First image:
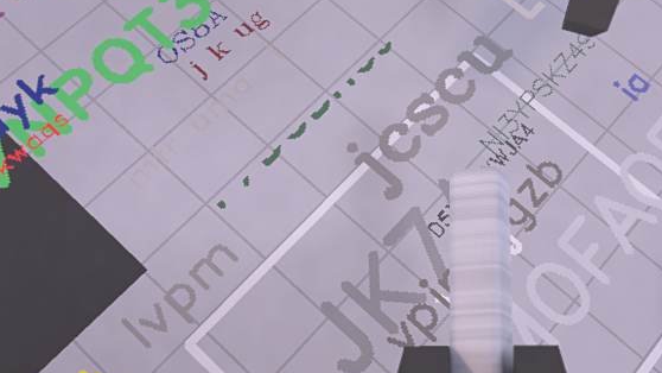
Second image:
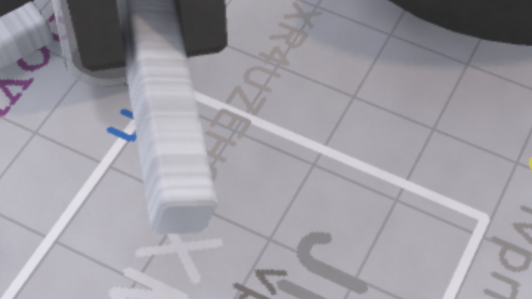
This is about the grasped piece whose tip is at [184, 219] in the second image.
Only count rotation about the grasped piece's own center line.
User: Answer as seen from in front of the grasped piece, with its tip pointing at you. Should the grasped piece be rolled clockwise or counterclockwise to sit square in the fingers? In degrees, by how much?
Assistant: 16.6° counterclockwise
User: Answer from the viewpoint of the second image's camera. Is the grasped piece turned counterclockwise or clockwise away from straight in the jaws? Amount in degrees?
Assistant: 16.6° clockwise
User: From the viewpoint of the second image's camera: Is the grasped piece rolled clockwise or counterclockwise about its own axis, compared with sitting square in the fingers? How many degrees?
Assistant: 16.6° clockwise
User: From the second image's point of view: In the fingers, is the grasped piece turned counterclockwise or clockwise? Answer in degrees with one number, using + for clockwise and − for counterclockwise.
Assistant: 16.6
